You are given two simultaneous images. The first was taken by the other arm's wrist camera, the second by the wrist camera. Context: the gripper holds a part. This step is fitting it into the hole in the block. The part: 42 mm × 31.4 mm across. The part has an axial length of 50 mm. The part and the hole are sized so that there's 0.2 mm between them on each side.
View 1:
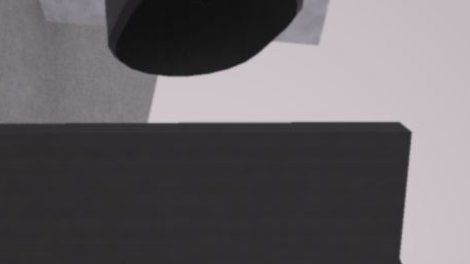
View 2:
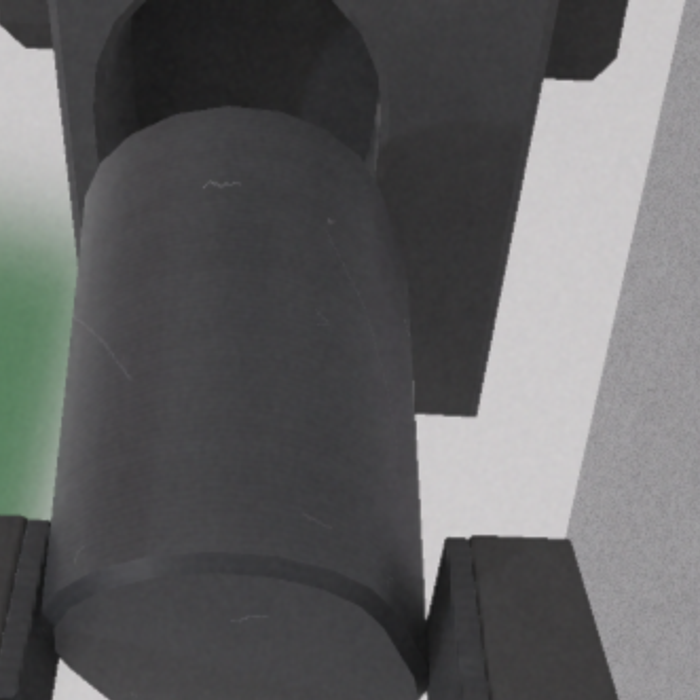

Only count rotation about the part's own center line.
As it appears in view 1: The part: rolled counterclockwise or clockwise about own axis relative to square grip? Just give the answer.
clockwise

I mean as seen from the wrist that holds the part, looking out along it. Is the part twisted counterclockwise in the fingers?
yes

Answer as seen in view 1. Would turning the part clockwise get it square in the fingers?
no

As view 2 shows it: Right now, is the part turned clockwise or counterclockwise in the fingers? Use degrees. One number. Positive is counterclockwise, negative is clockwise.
21
